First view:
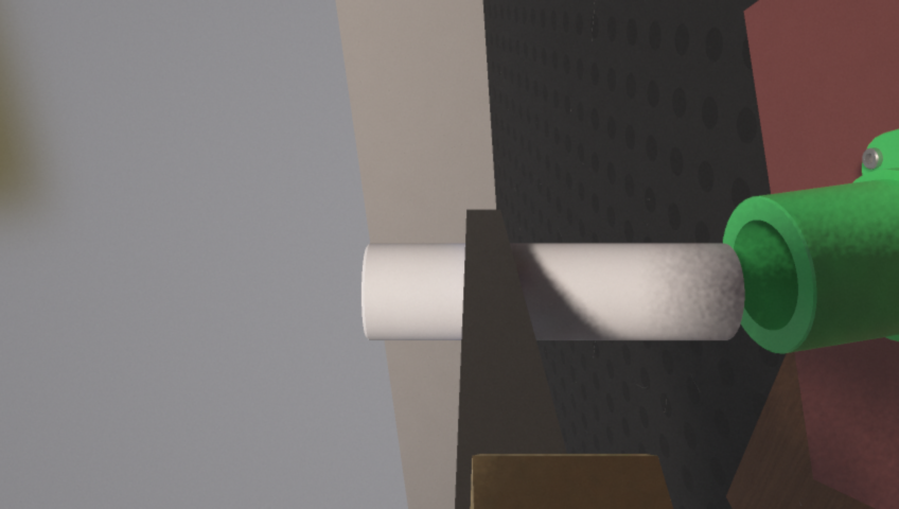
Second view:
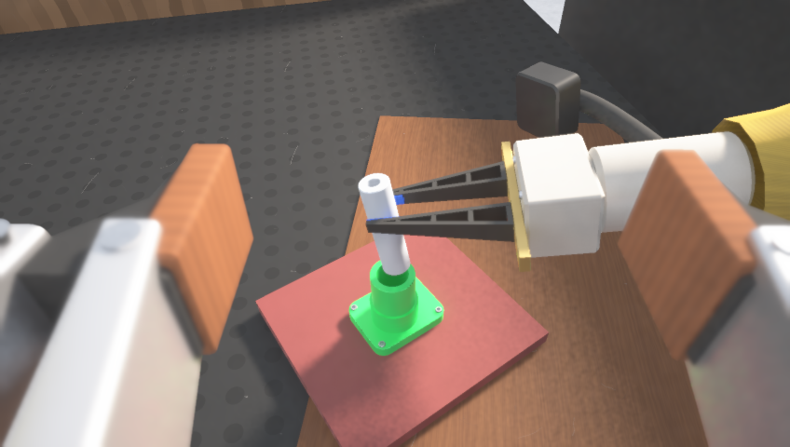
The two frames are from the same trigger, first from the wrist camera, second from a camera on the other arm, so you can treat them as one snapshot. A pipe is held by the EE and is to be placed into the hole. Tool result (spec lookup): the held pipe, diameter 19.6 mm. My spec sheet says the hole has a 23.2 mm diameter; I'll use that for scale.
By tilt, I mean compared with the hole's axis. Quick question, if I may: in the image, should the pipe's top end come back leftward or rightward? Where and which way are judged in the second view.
It should come back 9° rightward.
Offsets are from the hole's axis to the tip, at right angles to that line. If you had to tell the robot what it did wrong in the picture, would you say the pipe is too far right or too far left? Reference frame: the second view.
I'd say it's too far right.
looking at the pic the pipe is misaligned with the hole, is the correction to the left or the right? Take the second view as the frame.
to the left
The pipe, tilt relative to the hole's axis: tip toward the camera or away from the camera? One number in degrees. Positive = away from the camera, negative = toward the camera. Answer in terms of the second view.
-4
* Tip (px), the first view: (723, 291)
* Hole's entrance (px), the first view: (762, 275)
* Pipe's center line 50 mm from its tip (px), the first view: (476, 291)
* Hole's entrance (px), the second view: (392, 274)
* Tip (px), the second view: (396, 264)
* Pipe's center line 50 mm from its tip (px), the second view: (381, 210)
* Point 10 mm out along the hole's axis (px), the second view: (392, 264)
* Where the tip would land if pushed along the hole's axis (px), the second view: (396, 274)
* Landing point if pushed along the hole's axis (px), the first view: (770, 284)
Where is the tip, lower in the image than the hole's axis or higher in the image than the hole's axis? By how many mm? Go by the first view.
Lower, 2.1 mm
